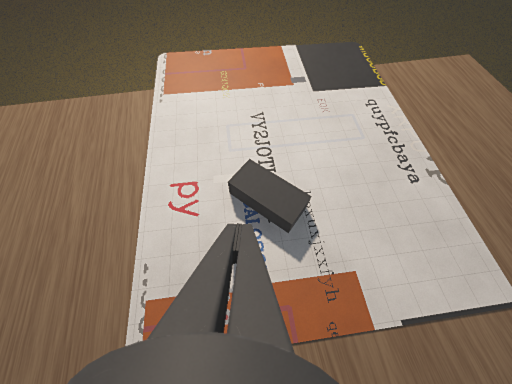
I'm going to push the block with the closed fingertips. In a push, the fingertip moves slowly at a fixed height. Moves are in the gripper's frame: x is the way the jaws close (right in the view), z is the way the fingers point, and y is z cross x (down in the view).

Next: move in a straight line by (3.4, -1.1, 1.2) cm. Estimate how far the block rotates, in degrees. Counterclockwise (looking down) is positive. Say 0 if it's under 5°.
22

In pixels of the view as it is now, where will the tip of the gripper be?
(284, 209)

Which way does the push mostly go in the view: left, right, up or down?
right

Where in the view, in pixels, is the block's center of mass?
(268, 194)

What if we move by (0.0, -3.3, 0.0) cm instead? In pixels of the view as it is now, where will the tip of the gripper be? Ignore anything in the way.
(239, 186)

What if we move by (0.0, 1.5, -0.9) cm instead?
(238, 253)

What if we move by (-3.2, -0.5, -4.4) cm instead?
(176, 256)
